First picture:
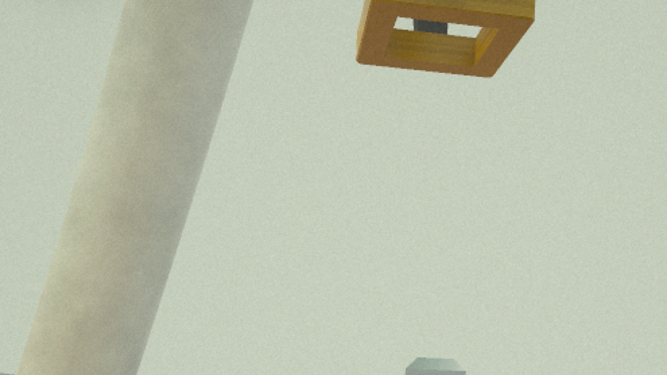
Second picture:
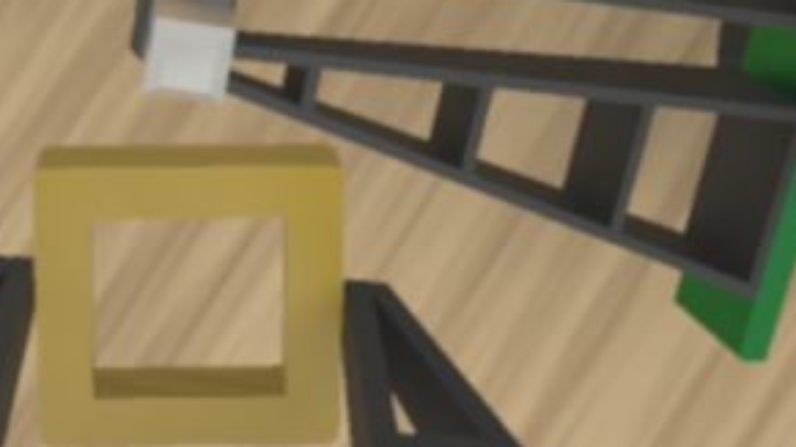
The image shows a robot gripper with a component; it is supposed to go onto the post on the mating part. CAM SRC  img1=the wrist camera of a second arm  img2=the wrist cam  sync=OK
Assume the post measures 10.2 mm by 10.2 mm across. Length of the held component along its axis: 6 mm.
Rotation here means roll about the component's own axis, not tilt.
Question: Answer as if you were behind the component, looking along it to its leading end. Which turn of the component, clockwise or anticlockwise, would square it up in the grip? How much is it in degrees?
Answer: clockwise, 3.6°

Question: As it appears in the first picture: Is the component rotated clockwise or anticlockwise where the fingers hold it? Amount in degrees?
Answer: clockwise, 3.6°

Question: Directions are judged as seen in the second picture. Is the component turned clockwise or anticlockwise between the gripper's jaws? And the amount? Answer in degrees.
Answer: anticlockwise, 3.6°

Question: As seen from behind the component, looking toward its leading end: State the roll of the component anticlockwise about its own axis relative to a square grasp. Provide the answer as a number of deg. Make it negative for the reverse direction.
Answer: 3.6
